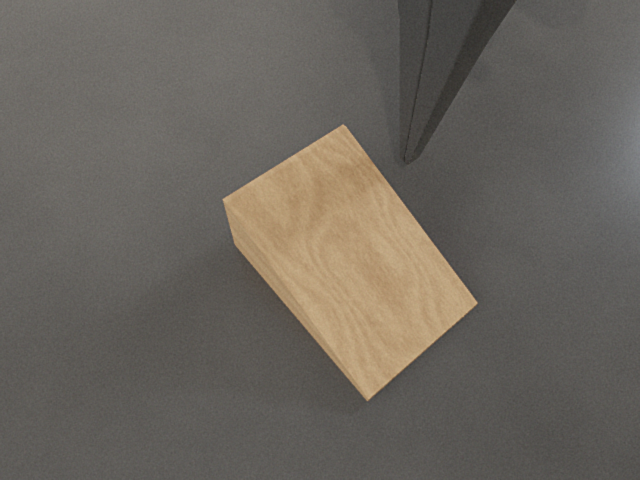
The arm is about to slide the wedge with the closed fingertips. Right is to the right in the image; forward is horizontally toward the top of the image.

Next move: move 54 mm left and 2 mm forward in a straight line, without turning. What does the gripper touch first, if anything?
The wedge
